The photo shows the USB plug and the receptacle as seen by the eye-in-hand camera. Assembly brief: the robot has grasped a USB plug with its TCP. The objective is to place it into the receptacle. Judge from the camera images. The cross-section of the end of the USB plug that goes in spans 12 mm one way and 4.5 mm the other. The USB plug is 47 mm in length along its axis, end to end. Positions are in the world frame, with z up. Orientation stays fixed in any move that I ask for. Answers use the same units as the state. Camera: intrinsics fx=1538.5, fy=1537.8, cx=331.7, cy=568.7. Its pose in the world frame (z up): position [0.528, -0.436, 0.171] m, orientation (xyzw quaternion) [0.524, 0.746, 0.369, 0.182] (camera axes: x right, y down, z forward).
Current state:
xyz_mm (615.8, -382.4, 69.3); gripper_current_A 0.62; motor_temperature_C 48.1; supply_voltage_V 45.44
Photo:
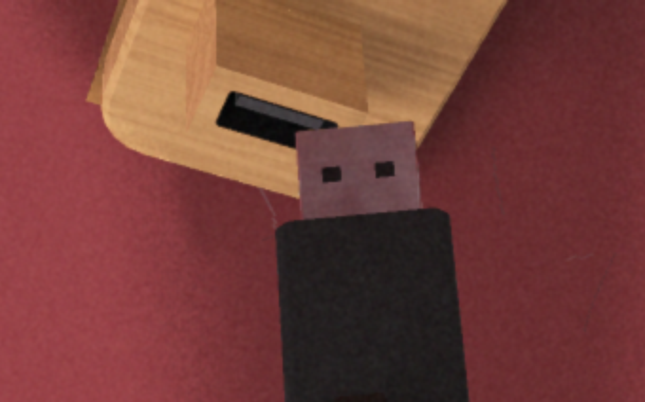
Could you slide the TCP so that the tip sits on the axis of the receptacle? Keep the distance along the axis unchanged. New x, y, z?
(623.1, -387.8, 68.1)
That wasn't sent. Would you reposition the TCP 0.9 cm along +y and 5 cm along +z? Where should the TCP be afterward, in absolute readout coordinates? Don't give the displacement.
(615.8, -373.4, 119.3)
